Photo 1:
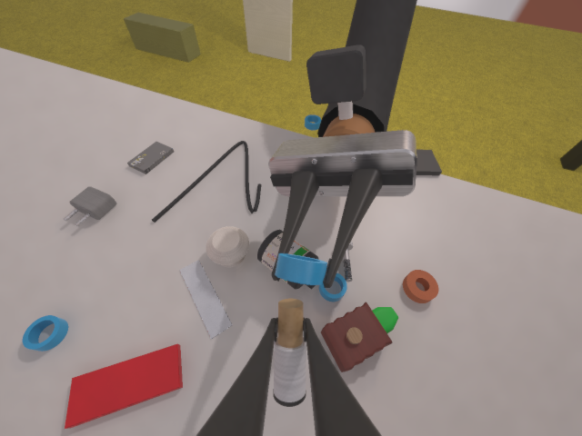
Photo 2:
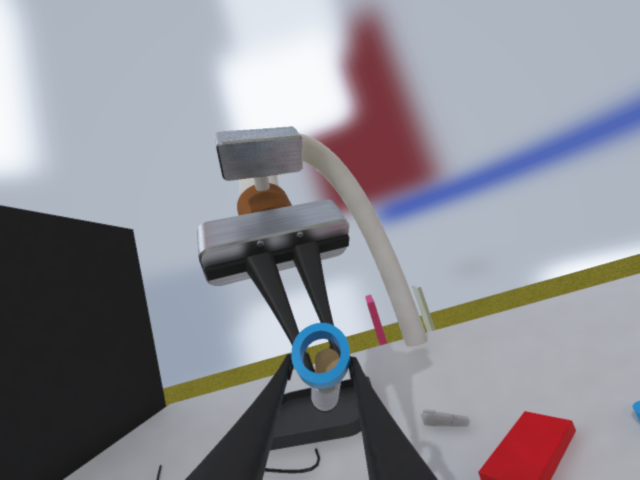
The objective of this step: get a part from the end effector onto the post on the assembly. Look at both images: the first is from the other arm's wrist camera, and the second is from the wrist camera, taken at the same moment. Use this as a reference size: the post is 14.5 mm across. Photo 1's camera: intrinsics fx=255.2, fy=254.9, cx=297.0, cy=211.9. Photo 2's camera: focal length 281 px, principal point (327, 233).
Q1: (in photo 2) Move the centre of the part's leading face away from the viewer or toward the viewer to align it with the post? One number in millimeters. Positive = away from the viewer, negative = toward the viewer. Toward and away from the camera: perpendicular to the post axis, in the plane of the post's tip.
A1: 6
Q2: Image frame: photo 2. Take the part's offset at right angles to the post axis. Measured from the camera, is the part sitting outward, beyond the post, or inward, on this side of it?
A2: Inward
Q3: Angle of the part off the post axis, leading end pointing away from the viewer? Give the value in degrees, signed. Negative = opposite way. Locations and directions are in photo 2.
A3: 10
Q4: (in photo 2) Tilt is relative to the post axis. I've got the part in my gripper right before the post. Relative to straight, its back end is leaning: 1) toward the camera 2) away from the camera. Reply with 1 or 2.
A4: 1
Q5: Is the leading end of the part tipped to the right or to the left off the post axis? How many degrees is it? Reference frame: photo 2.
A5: 6 degrees right
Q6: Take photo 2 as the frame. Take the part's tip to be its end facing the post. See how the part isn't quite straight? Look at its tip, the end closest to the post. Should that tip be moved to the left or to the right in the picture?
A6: Left
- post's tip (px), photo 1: (290, 303)
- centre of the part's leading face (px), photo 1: (299, 278)
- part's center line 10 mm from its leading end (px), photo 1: (302, 262)
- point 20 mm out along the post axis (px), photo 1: (291, 269)
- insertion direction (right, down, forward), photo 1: [-0.01, 1.00, 0.04]
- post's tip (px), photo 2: (327, 360)
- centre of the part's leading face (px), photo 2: (322, 358)
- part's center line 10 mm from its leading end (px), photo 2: (320, 352)
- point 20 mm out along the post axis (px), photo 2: (328, 342)
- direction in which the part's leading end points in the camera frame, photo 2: [0.08, 0.64, 0.76]
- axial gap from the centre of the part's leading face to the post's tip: 13 mm
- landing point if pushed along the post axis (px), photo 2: (321, 369)
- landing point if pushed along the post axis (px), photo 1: (299, 300)
